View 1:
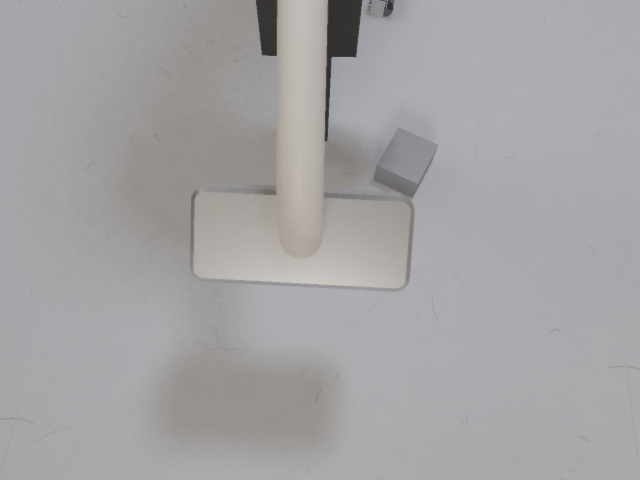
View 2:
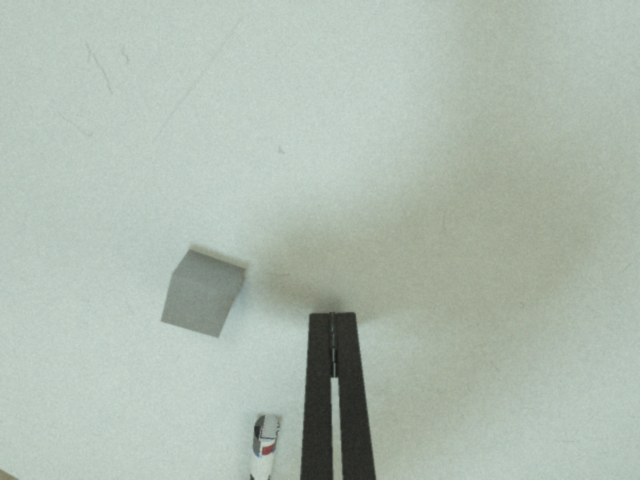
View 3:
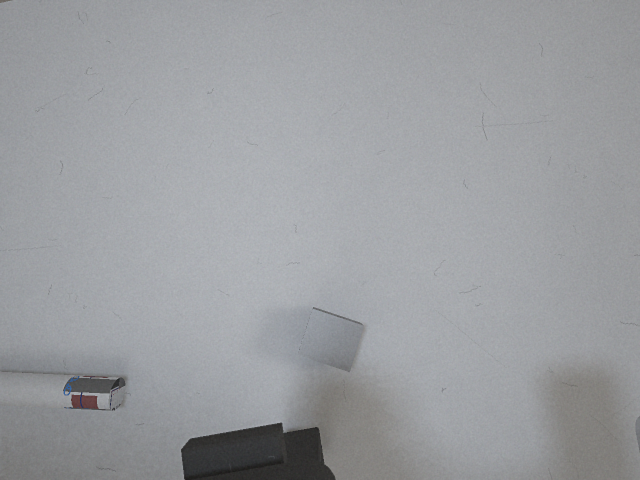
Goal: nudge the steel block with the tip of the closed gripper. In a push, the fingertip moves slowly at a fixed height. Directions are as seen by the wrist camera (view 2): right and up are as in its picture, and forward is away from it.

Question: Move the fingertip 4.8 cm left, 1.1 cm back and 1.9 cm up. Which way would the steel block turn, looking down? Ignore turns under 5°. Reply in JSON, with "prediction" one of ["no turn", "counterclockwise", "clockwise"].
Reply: {"prediction": "counterclockwise"}
